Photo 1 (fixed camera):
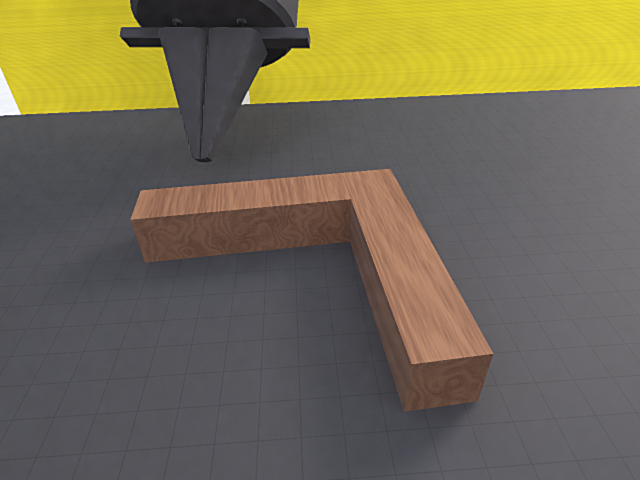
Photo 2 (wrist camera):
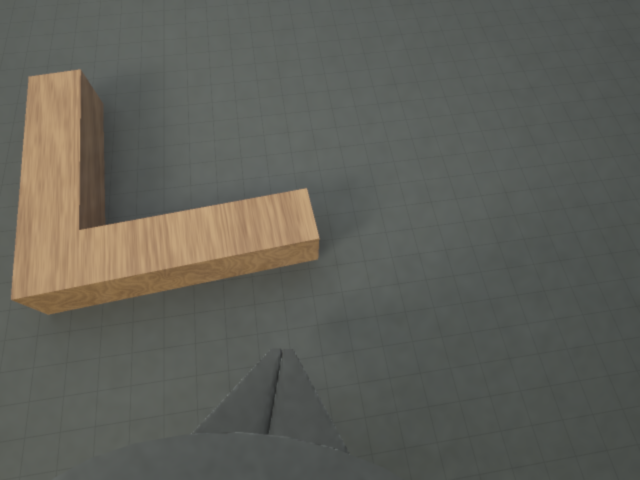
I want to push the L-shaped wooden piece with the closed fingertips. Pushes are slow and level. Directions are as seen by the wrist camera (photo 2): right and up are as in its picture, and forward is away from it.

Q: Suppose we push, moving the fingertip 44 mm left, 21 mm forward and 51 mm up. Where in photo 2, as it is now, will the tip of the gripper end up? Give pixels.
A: [177, 212]

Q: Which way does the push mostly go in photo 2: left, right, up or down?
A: up

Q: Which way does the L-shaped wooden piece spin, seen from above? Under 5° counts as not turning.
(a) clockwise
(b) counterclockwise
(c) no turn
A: b

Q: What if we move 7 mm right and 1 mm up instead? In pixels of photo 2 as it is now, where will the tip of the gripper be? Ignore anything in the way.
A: [302, 351]

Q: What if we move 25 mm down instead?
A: [283, 428]

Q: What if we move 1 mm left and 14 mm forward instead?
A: [282, 345]

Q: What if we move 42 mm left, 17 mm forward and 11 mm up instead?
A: [178, 313]

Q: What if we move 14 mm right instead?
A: [321, 355]
